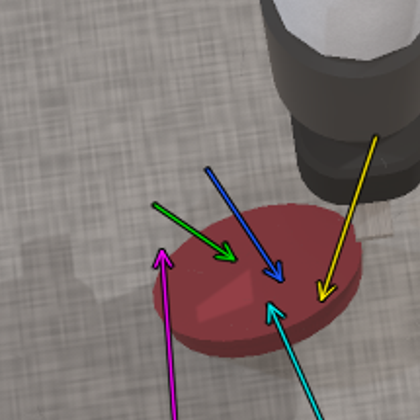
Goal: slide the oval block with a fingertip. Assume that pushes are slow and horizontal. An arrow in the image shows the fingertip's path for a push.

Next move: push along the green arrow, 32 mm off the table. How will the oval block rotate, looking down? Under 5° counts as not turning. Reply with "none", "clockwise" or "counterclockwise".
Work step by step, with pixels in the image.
The push goes from (154, 204) to (233, 259).
In the image, it goes mostly right.
The center of mass is at (261, 282). Projected to the push's height, it's at (259, 277).
The push's line passes through the center of mass.
Pushing right, through the center of mass, slides it with almost no turn.
Answer: none
